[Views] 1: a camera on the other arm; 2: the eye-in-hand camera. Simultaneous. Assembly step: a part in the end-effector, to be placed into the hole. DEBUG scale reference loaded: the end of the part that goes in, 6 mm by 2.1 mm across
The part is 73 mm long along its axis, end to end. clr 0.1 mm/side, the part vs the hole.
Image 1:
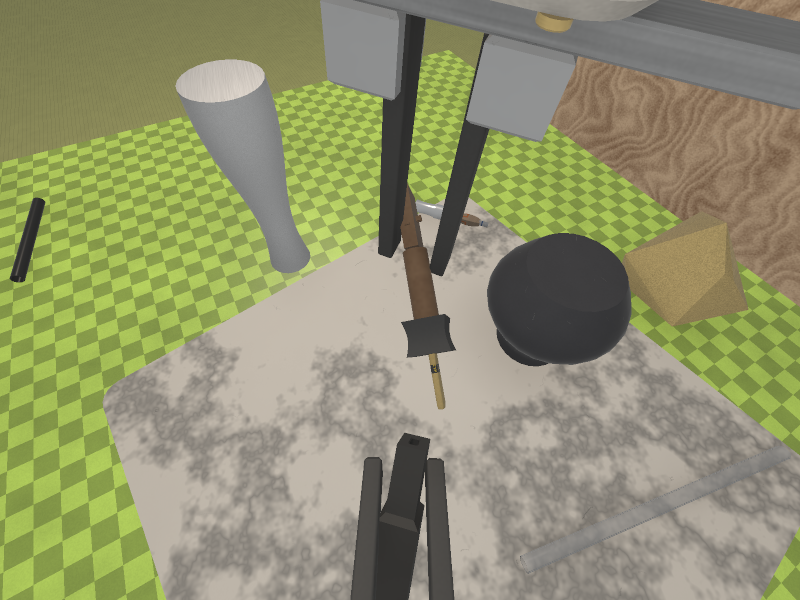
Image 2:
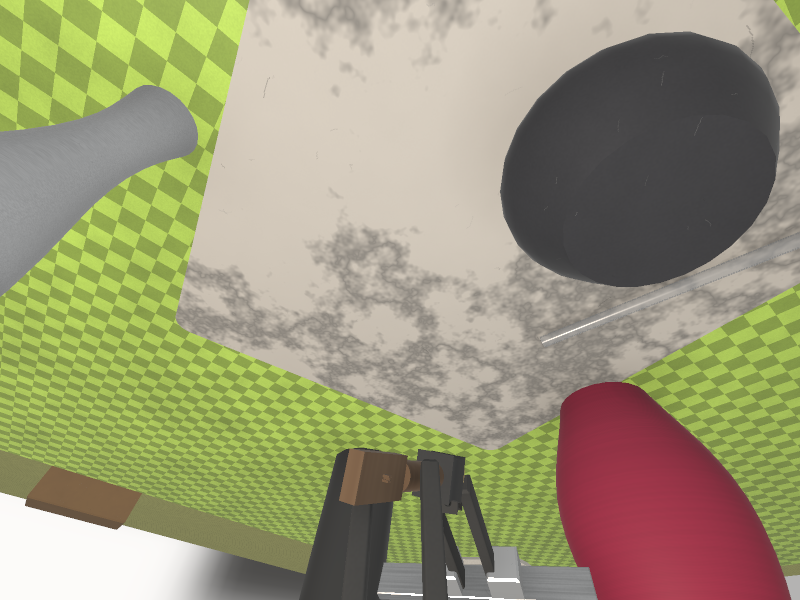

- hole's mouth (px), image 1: (414, 441)
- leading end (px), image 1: (442, 408)
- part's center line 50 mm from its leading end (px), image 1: (415, 254)
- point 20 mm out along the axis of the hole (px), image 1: (426, 371)
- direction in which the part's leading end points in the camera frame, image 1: [0.16, 0.97, -0.18]
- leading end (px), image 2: (462, 475)
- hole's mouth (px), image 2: (448, 497)
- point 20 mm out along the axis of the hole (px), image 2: (445, 505)
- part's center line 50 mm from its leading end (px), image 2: (399, 475)
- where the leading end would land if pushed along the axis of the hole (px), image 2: (462, 473)
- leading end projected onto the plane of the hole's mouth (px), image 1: (437, 437)
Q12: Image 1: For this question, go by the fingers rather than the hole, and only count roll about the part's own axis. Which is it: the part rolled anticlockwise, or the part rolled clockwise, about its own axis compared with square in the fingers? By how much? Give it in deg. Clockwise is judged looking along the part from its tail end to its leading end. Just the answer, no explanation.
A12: clockwise, 10°
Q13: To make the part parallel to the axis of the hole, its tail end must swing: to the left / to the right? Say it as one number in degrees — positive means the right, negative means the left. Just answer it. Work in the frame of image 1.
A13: 20
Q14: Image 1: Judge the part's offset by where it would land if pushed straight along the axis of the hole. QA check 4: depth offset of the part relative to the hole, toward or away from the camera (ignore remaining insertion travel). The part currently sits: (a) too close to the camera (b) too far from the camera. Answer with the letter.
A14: b
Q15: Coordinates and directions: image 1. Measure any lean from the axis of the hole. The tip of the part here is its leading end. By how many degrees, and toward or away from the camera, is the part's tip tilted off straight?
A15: 4 degrees, toward the camera.
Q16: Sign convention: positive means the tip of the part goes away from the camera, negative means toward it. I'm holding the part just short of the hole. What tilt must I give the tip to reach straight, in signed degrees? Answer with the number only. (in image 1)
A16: 4
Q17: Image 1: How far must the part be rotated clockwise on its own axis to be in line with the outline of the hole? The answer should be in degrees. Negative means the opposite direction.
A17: -4
